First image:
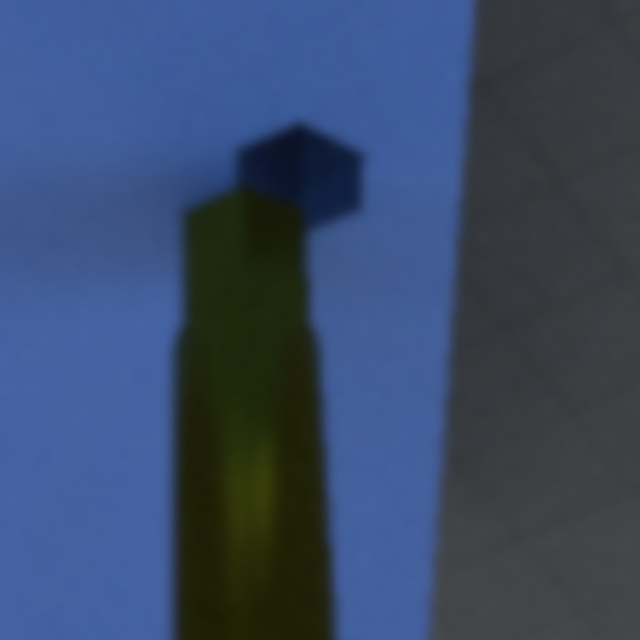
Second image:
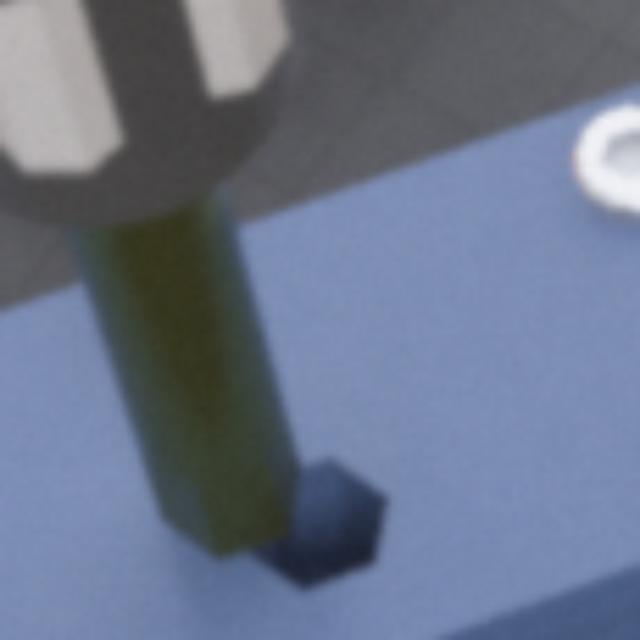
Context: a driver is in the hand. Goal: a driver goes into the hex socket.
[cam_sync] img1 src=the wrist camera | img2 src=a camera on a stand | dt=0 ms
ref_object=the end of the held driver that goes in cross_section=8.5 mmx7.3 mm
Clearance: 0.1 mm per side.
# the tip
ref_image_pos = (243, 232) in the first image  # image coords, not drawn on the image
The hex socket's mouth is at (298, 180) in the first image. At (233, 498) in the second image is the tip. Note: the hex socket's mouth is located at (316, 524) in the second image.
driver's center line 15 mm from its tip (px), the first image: (248, 415)
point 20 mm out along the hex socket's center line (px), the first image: (291, 427)
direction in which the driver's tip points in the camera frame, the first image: [-0.04, -0.65, 0.76]
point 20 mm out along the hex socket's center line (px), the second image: (264, 337)
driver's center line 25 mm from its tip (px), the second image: (167, 280)
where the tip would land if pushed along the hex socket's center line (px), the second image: (234, 501)
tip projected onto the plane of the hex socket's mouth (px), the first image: (243, 229)

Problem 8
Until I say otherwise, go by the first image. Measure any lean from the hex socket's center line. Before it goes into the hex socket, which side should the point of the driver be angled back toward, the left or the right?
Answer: It should be angled back toward the right.

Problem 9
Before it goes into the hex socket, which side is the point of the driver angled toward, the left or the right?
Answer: It's angled toward the left.

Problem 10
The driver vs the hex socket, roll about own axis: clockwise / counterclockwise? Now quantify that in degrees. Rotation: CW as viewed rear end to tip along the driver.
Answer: 0°

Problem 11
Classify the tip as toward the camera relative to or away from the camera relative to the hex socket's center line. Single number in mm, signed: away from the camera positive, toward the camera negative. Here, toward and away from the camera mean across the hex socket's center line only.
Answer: +4

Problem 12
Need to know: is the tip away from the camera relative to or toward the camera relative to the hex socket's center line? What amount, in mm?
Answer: 4 mm away
